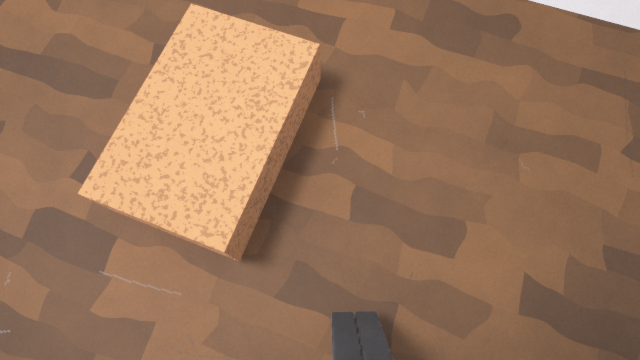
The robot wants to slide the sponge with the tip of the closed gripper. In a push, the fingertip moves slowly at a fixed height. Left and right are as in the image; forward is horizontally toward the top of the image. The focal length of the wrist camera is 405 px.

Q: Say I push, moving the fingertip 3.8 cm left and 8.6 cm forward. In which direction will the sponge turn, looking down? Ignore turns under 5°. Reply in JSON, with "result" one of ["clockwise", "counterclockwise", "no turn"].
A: {"result": "counterclockwise"}
